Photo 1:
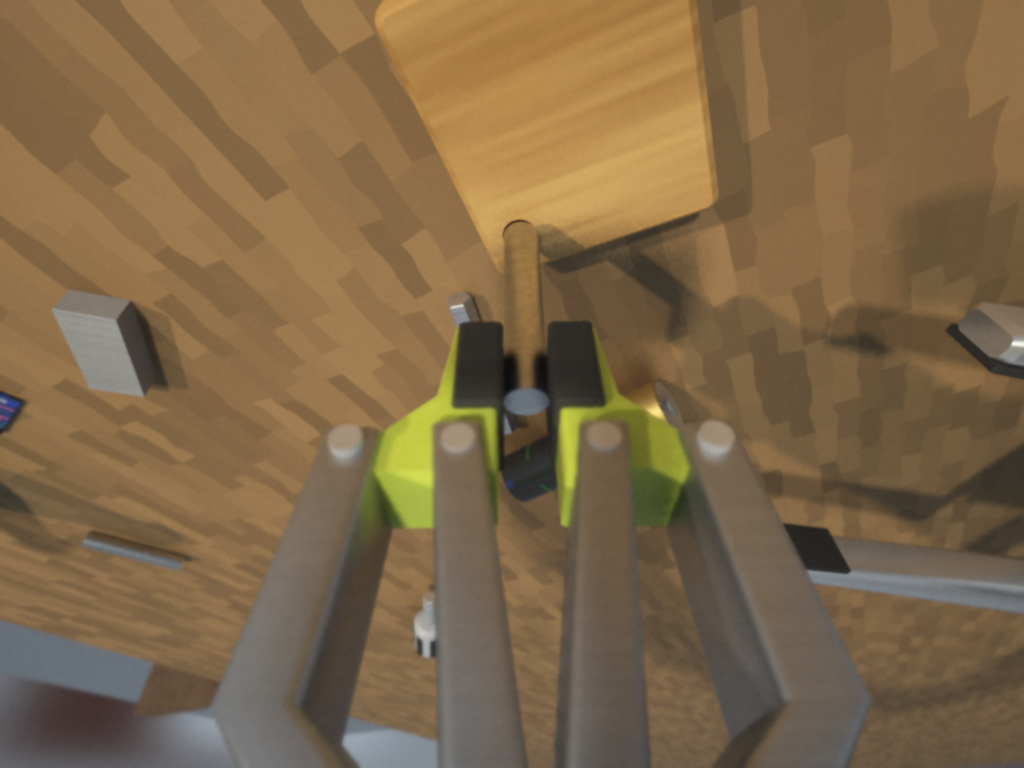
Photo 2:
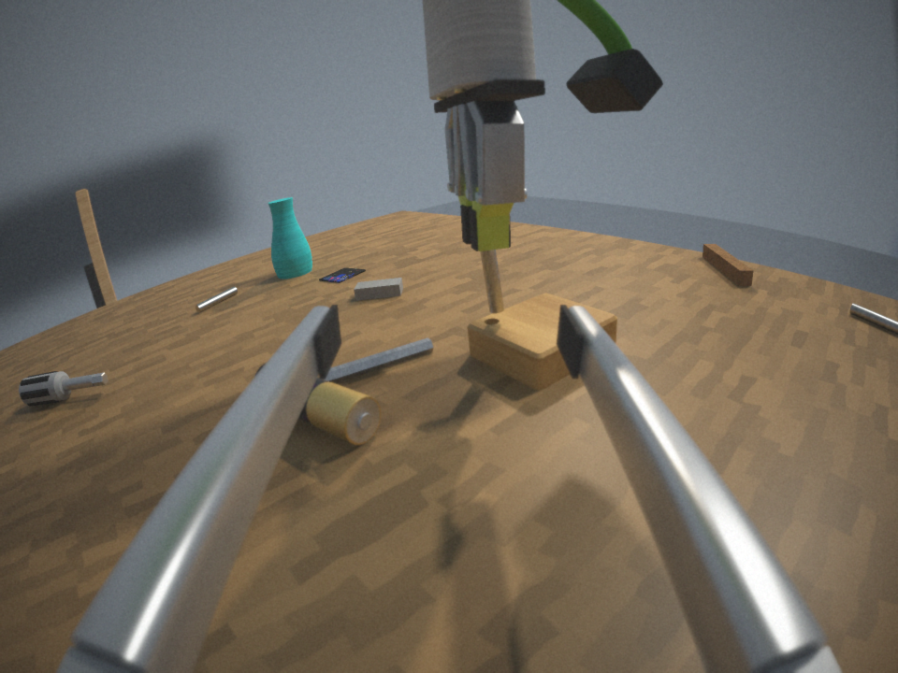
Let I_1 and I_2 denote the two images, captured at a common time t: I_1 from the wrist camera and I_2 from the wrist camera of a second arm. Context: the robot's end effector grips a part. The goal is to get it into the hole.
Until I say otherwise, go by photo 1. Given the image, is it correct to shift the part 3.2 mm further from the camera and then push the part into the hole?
Not yet. Swing the part's tail end 4° nearer to the camera, pivoting on its tip. Then make that move, and push it straight in.
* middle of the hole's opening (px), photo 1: x=519, y=234
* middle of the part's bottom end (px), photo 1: x=521, y=236
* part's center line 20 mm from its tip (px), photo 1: x=523, y=297
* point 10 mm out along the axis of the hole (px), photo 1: x=520, y=259
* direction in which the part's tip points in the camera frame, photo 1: [-0.01, -0.79, 0.62]
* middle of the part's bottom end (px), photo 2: x=496, y=310
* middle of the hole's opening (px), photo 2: x=491, y=321
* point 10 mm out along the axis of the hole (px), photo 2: x=490, y=303
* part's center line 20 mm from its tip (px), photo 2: x=491, y=274
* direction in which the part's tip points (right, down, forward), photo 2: [0.18, 0.88, 0.44]
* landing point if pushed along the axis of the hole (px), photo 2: x=497, y=320
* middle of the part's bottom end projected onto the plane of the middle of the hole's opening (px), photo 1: x=520, y=222
